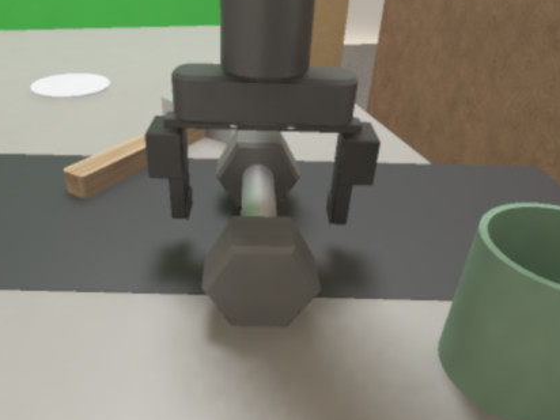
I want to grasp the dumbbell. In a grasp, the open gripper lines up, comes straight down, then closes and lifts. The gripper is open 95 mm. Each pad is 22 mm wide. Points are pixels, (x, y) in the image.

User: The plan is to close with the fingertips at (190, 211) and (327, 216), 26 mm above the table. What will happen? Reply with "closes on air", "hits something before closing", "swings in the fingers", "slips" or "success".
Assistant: success
